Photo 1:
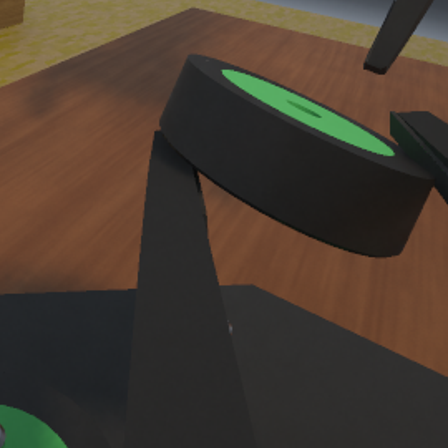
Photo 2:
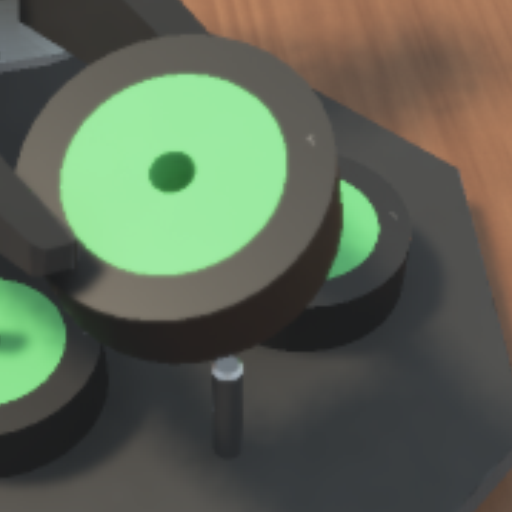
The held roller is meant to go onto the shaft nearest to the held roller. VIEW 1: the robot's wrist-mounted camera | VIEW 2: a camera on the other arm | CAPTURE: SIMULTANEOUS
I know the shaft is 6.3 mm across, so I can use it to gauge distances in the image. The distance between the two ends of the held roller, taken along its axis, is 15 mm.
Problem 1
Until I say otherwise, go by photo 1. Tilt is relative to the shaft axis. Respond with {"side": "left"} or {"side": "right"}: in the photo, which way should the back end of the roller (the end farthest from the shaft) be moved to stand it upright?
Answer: {"side": "left"}
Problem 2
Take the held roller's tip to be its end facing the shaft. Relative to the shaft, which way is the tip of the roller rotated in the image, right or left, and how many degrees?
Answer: Left, 13.1 degrees
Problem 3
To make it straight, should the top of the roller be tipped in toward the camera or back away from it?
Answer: It should be tipped 10.8 degrees in toward the camera.
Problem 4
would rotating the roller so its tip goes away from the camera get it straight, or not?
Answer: yes
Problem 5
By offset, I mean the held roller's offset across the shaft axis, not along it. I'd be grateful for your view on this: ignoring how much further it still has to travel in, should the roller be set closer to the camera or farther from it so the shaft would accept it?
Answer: farther
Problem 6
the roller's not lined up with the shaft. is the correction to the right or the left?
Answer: to the left
